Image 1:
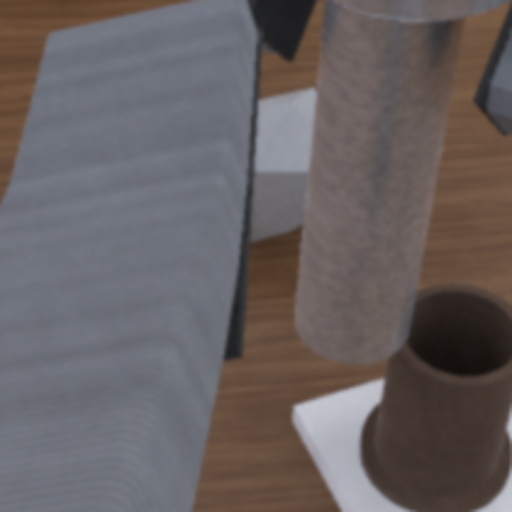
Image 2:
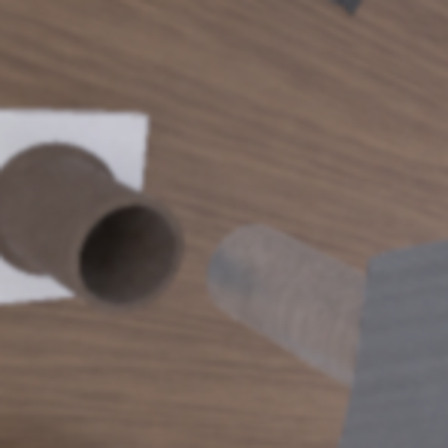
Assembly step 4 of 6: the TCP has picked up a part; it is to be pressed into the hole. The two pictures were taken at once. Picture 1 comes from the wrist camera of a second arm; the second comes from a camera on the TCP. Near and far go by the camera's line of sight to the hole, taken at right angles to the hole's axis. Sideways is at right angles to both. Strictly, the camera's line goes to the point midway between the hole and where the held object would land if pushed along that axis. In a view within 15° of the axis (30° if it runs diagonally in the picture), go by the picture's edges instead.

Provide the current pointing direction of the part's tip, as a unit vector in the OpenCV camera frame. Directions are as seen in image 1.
[-0.07, 0.70, 0.71]
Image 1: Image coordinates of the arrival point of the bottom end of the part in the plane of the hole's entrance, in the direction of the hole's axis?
[347, 358]
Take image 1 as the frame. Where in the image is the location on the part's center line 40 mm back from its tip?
[387, 68]
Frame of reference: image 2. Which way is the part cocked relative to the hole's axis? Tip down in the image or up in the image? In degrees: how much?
0°
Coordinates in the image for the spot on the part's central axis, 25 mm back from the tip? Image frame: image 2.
[346, 323]
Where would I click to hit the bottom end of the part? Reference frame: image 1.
[351, 329]
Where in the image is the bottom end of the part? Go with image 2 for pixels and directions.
[243, 267]
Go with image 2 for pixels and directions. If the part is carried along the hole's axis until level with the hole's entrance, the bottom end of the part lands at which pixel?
[223, 256]
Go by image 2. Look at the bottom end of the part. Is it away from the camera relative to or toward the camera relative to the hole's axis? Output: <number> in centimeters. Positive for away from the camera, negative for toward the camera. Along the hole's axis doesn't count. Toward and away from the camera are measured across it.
1.4
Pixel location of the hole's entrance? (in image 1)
[461, 332]
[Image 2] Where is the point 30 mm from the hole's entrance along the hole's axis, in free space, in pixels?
[246, 326]
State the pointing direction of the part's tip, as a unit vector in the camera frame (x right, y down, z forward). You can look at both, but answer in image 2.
[-0.68, -0.27, 0.68]
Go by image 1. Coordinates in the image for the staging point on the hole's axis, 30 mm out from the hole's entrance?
[498, 155]
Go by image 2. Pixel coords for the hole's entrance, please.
[128, 255]
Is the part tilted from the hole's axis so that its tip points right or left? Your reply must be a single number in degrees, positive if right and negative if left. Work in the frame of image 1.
0
